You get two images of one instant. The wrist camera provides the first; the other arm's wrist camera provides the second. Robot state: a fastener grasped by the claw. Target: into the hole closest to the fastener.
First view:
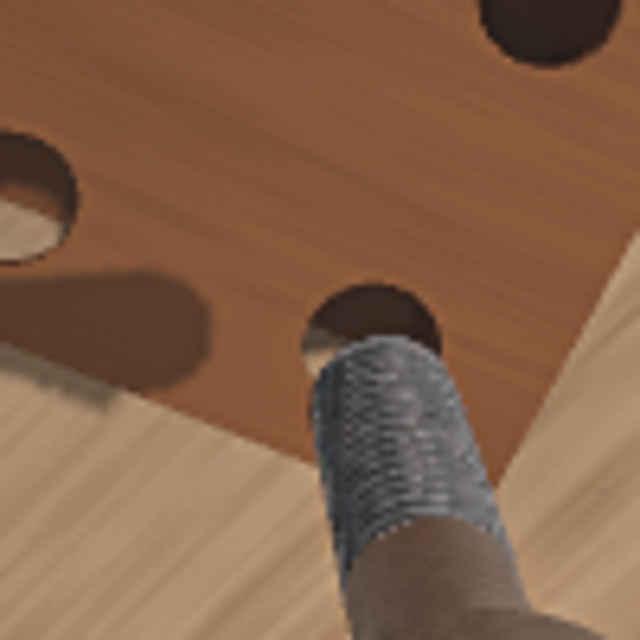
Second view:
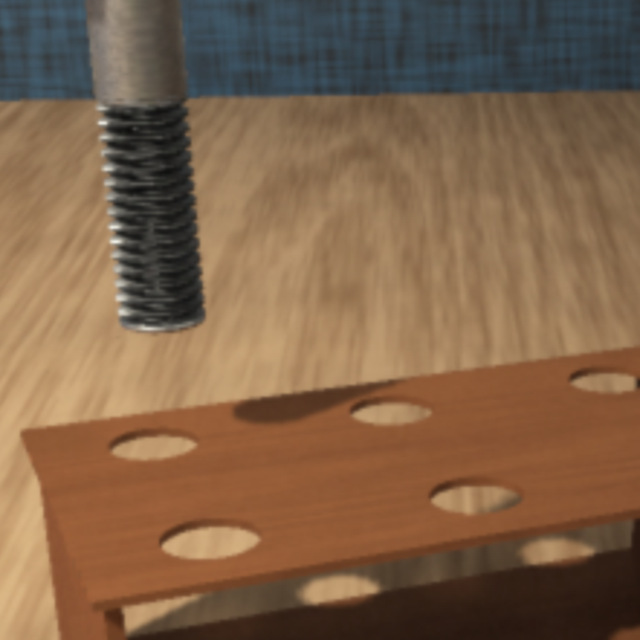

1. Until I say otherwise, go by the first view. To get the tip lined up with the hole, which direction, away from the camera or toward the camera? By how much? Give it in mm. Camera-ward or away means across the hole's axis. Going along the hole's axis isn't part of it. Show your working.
The first view: tip at (381, 400), hole at (371, 347)
The second view: tip at (162, 321), hole at (153, 443)
Let g be the gap along the axis, d the offset away from the first view's camera, and s the offset to the right in the first view
s ≈ -0.4 mm
In the first view it looks 5.8 mm out along the axis: 0.41 g + 0.91 d = 5.8
In the second view it looks 21.6 mm out along the axis: 0.94 g + 0.23 d - 0.26 s = 21.6
Solving: g = 23.9 mm, d = -4.4 mm
Answer: 4.4 mm away
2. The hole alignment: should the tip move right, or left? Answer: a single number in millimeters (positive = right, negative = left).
0.4
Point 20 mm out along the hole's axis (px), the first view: (391, 420)
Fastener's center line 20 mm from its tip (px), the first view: (404, 487)
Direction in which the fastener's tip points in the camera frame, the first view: [-0.01, -0.30, 0.96]
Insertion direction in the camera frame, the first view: [-0.01, -0.30, 0.96]
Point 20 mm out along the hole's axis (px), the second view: (143, 340)
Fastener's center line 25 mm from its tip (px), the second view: (149, 183)
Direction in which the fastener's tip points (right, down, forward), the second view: [0.01, 0.91, 0.41]
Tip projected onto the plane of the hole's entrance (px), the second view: (174, 446)
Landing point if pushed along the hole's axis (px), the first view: (359, 313)
